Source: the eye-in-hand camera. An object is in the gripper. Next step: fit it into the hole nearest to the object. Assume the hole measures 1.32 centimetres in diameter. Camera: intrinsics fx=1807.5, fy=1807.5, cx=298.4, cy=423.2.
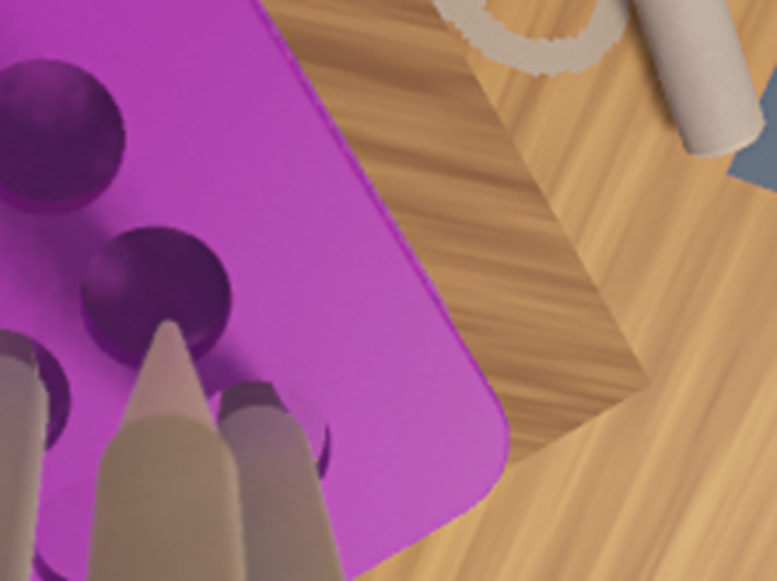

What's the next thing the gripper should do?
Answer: It's lined up and straight, so slide it straight in.
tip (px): [168, 330]
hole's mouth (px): [156, 299]
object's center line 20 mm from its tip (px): [167, 417]
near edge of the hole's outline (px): [150, 225]
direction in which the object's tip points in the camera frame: [-0.06, -0.36, 0.93]
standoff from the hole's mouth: 8.3 mm
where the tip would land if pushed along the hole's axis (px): [166, 300]
